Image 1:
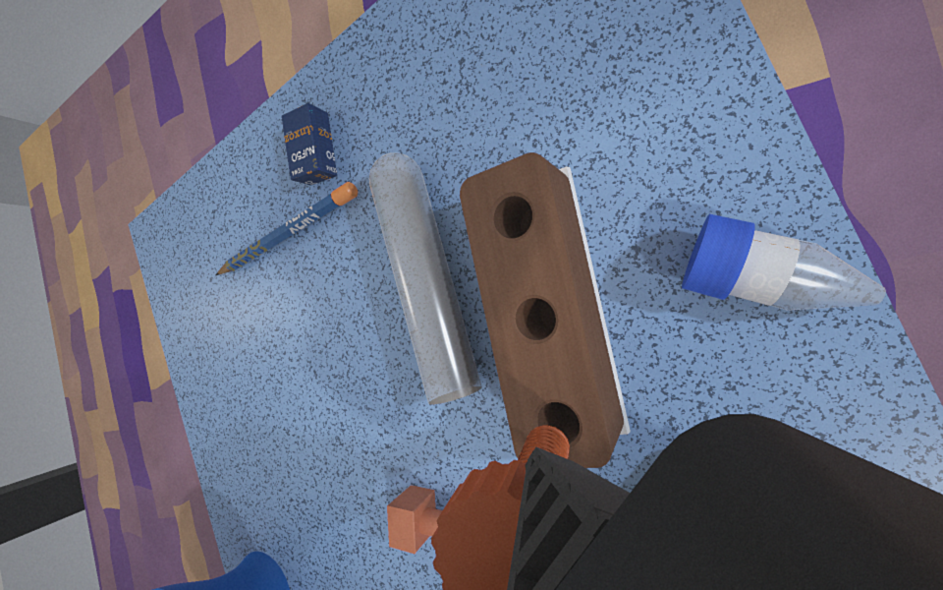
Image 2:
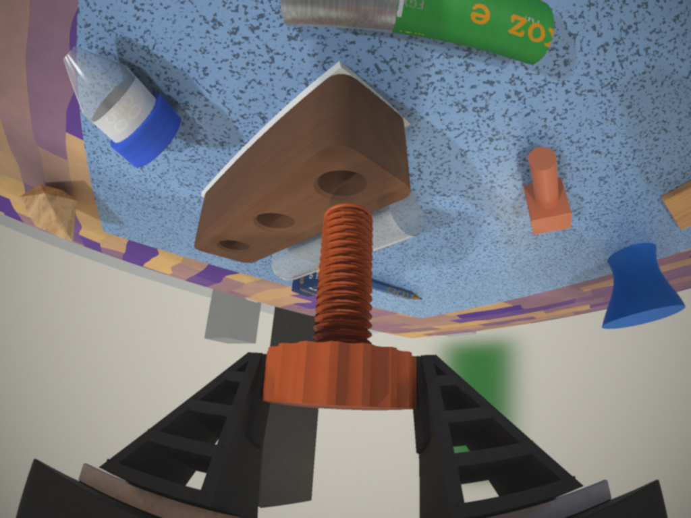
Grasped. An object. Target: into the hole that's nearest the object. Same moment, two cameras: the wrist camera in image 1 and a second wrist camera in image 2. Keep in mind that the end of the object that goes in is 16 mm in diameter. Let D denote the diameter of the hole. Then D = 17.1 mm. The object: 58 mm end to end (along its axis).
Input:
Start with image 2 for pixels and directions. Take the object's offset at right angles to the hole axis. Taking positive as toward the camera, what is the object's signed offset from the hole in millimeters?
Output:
+2.0 mm
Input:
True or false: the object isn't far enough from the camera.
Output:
True
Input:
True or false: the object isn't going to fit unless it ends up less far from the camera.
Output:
False
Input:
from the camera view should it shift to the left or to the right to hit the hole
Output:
to the left
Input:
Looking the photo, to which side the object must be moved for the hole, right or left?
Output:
Left
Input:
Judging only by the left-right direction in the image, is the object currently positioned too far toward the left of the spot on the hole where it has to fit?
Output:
No
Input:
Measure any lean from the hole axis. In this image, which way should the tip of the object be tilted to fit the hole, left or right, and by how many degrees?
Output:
Left, 2 degrees
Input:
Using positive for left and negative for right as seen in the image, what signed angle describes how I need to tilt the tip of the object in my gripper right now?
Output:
2°
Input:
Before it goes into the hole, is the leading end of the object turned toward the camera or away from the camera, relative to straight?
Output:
away
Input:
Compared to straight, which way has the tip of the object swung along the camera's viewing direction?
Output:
Away from the camera
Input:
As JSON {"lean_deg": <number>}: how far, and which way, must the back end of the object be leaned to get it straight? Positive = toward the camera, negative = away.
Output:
{"lean_deg": -10}
